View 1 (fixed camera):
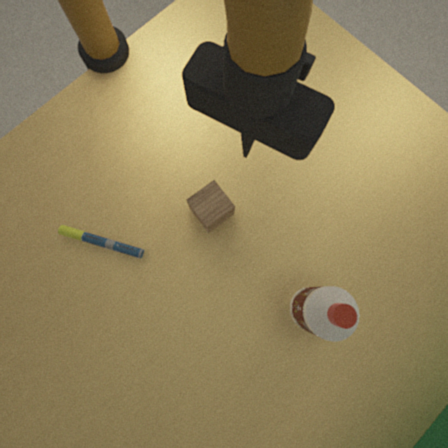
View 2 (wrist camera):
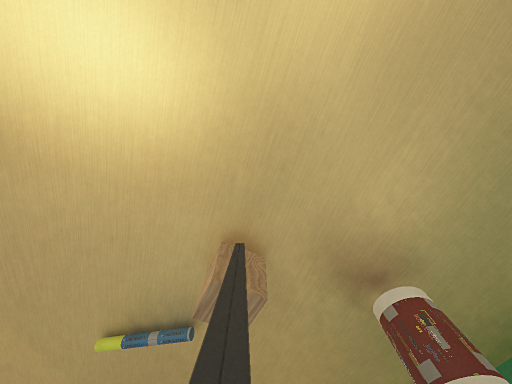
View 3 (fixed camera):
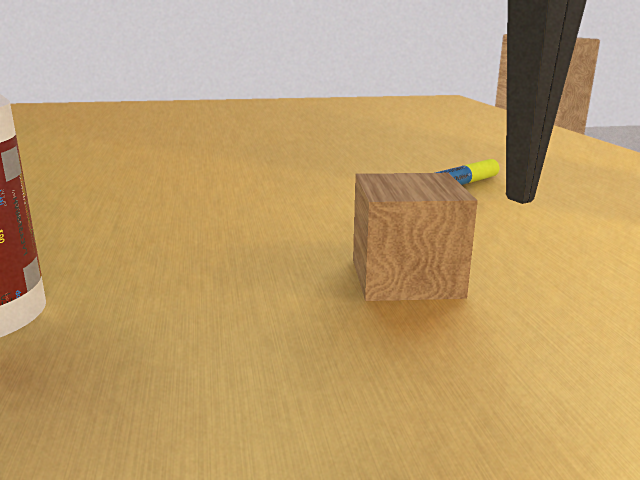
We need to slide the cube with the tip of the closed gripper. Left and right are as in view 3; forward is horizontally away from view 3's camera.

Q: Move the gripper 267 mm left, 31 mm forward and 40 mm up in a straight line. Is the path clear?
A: No.
